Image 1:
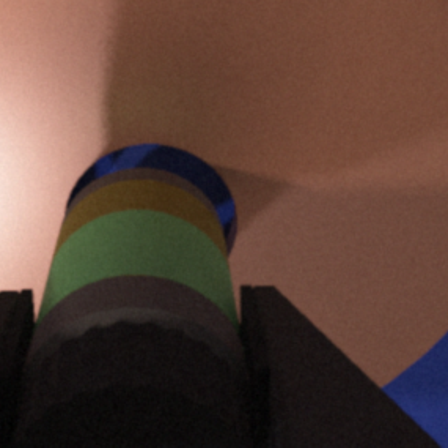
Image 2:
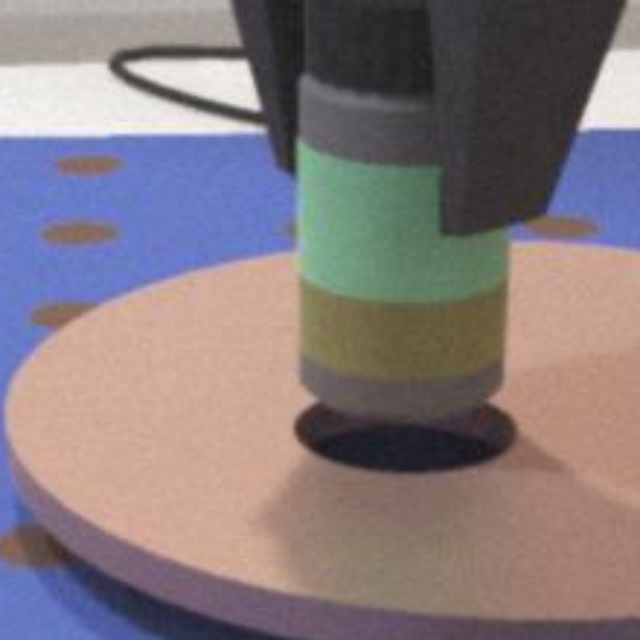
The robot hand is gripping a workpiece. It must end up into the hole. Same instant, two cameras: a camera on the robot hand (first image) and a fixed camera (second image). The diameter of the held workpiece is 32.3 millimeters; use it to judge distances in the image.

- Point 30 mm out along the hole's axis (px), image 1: (149, 310)
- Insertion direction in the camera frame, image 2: [0.00, 0.87, 0.49]

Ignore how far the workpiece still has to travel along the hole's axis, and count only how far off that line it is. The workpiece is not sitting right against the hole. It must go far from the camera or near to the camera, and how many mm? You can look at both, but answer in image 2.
Near to the camera, by 1.4 mm.

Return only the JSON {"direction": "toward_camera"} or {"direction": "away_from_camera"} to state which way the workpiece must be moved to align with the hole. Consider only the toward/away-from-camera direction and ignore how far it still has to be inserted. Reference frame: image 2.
{"direction": "toward_camera"}
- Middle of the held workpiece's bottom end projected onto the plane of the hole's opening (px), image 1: (142, 224)
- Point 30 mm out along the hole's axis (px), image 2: (410, 244)
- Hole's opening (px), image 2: (405, 428)
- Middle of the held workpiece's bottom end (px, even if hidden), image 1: (141, 239)
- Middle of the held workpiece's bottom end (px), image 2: (400, 387)
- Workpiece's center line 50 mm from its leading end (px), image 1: (134, 422)
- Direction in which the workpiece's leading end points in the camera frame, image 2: [0.00, 0.87, 0.49]
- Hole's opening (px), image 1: (150, 224)

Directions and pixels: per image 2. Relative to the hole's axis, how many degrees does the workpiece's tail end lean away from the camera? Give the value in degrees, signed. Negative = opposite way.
0
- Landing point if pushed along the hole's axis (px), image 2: (399, 425)
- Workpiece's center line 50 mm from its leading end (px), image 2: (409, 67)
